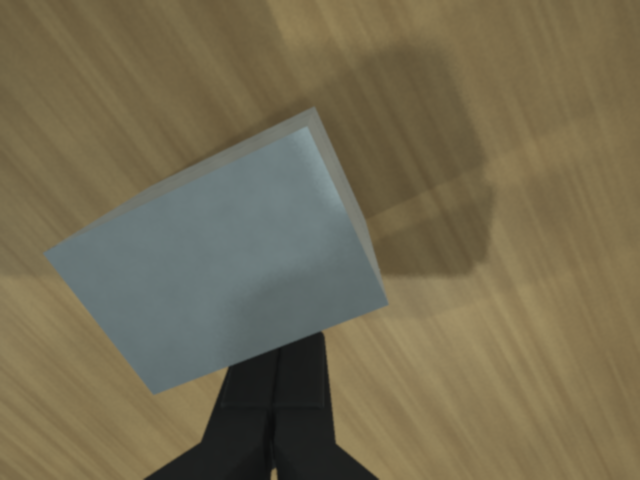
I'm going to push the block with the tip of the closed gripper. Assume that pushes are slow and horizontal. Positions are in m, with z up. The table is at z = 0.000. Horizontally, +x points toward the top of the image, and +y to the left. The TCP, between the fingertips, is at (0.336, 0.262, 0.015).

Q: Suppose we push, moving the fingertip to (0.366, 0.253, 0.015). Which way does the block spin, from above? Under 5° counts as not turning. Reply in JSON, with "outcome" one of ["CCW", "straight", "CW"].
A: {"outcome": "CCW"}
